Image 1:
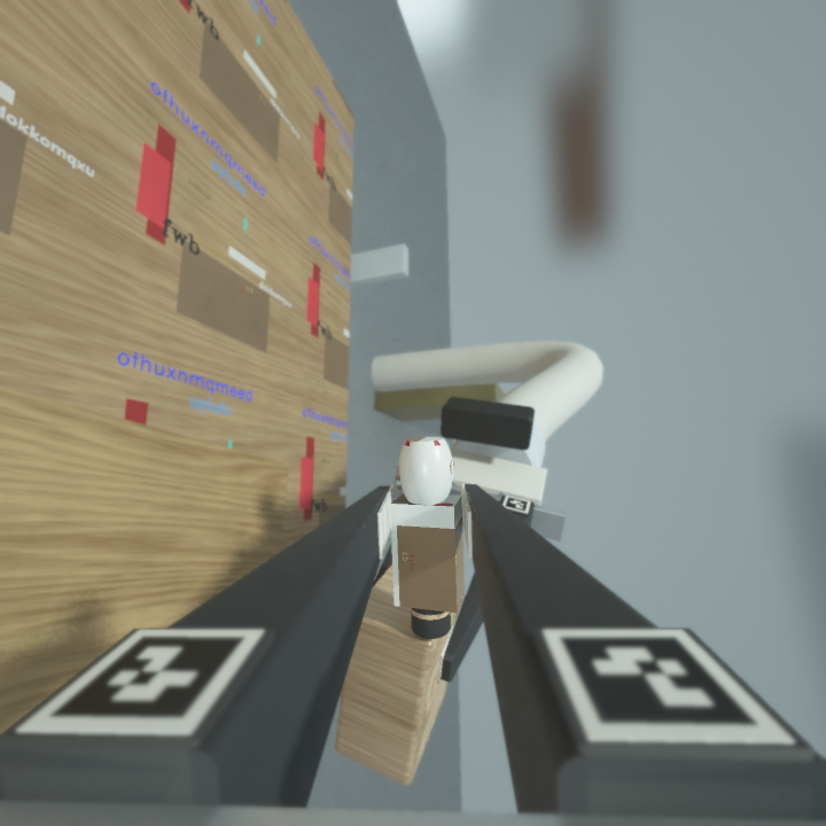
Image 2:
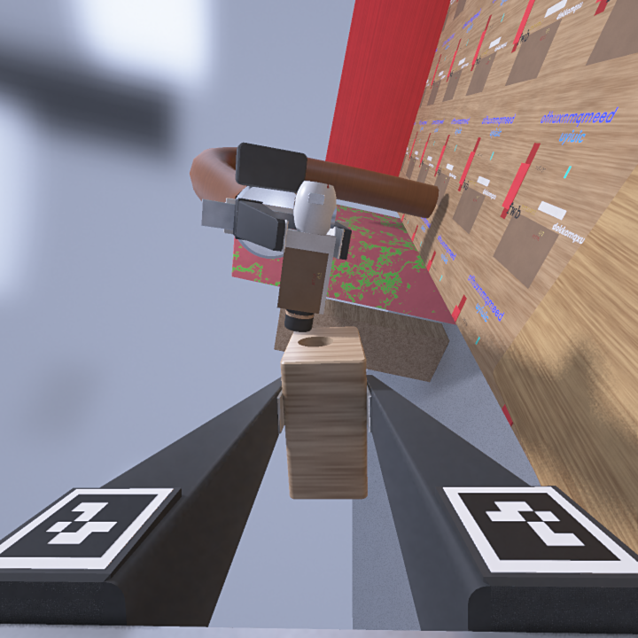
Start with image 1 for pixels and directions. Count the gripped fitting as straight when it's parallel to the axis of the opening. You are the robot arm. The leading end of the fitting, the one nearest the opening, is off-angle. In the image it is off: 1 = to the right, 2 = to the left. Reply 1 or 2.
1

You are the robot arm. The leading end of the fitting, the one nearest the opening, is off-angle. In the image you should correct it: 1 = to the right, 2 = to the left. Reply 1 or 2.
2

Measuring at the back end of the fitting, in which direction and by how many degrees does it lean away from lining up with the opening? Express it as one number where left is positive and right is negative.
+10.2°

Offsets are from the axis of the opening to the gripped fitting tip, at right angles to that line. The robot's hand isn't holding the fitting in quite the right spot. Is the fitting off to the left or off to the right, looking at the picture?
It's off to the right.

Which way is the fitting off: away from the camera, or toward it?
toward

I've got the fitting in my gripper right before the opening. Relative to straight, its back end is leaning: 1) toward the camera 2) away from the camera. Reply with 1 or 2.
2

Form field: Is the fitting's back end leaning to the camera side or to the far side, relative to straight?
The back end leans 6.1° to the far side.
